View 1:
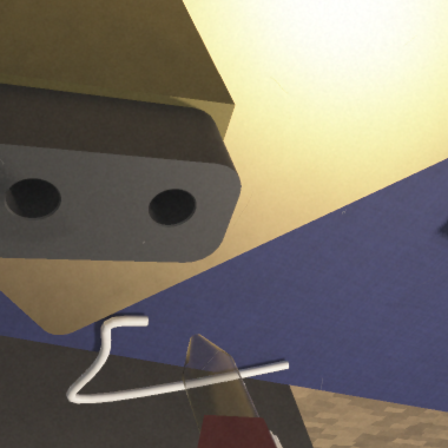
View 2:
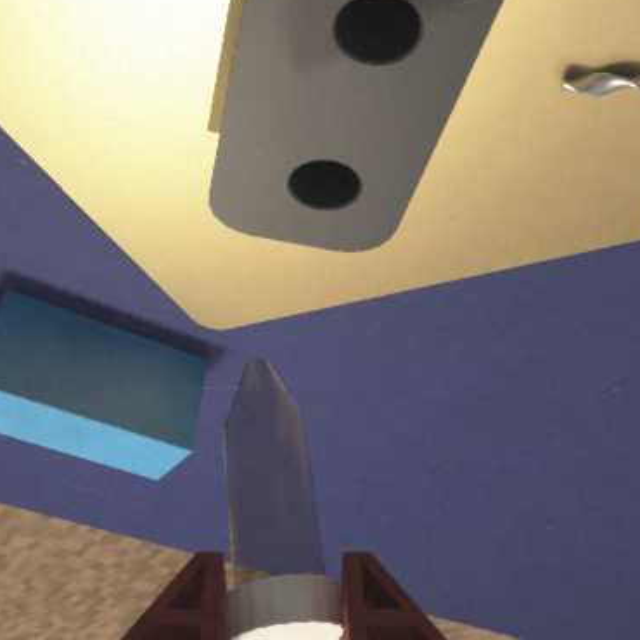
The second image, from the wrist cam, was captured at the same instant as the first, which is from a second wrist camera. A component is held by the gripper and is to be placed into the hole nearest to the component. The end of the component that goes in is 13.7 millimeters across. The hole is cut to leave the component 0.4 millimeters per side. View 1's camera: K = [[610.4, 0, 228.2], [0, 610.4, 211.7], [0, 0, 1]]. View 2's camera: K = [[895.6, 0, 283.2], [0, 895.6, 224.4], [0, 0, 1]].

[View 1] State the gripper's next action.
Swing the component's back end 4 degrees left and 10 degrees away from the camera, pivoting on its tip. Shift the component 3 mm right and 9 mm towards the camera. Then guide it straight in.
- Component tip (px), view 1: [196, 339]
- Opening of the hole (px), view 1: [171, 208]
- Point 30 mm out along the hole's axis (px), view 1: [192, 279]
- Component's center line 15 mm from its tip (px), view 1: [211, 379]
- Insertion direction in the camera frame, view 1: [-0.25, -0.64, 0.72]
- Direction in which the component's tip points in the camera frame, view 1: [-0.30, -0.48, 0.82]
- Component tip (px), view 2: [257, 362]
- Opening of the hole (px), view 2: [324, 186]
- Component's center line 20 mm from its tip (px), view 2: [268, 473]
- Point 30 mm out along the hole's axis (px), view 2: [315, 308]
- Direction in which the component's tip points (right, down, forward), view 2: [-0.11, -0.79, 0.61]
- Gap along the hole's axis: 43 mm
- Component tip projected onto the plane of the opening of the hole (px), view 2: [278, 179]
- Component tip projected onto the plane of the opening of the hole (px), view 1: [166, 231]
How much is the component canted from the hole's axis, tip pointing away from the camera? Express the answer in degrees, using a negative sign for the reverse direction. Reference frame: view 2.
-1
